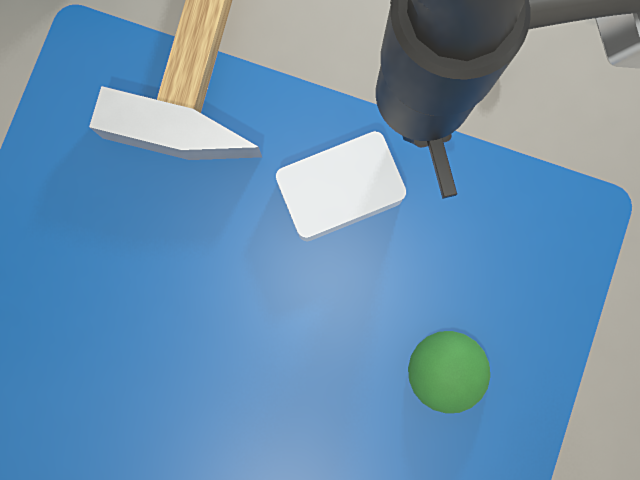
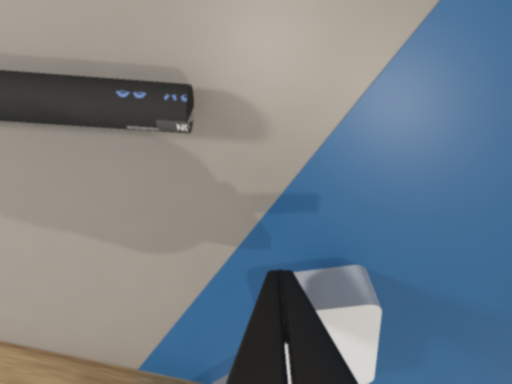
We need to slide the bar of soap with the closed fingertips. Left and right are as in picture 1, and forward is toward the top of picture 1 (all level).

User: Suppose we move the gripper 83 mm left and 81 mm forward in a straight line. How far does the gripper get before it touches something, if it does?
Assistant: All the way
